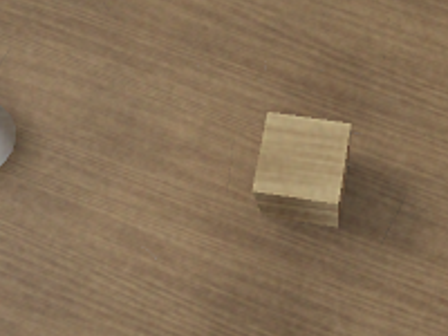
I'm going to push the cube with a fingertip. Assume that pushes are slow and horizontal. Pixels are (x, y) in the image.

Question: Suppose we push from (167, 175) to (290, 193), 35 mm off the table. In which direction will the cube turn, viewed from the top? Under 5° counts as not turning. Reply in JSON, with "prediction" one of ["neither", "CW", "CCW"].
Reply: {"prediction": "CCW"}
